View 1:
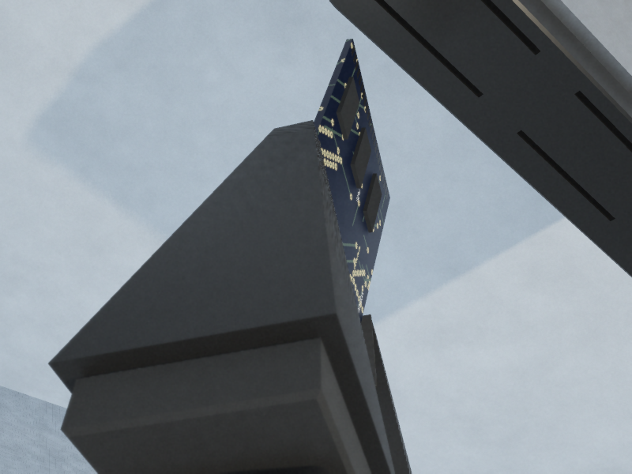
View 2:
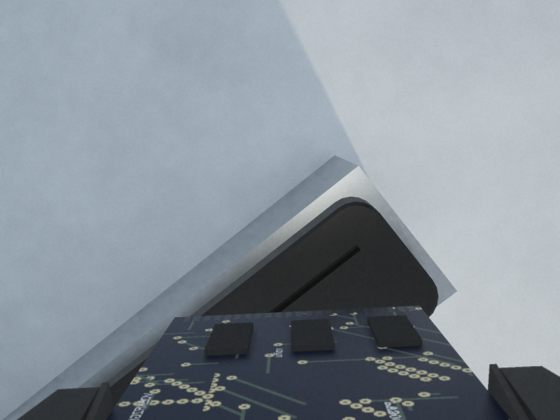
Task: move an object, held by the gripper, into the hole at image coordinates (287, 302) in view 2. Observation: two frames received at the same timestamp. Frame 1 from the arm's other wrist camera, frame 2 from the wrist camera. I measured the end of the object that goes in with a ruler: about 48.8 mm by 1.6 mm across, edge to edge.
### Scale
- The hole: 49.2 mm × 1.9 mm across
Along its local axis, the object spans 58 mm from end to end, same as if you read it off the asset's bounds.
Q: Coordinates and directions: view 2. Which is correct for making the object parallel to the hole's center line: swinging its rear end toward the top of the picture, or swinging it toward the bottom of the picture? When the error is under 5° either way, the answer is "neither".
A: neither
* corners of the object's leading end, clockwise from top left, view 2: (177,316), (416,305), (416,313), (177,324)
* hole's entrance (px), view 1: (425,43)
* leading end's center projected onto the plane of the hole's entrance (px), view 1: (393,38)

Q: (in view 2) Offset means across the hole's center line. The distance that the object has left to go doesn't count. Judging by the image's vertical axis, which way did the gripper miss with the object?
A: Up
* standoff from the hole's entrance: 44.7 mm
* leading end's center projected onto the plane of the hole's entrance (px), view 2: (296,268)
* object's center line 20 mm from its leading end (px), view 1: (356,173)
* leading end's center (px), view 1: (370,124)
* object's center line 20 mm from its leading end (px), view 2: (297,347)

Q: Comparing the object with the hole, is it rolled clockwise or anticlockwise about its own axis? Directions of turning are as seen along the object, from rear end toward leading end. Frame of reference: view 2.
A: clockwise

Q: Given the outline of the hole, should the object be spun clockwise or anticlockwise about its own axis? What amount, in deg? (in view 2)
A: anticlockwise, 35.6°
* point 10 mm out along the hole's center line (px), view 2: (286,312)
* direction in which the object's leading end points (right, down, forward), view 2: [0.02, -0.10, 0.99]
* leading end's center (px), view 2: (296,315)

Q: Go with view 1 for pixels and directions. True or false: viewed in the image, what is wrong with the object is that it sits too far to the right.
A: False

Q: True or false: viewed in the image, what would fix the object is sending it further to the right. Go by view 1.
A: True
